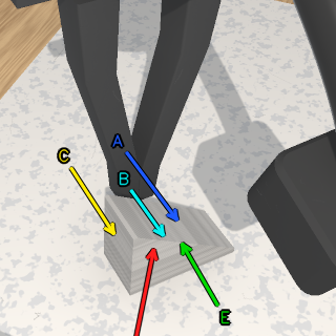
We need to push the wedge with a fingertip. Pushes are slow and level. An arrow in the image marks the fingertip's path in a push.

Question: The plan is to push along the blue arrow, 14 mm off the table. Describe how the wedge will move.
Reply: It slides, and turns clockwise by about 20° (seen from above).
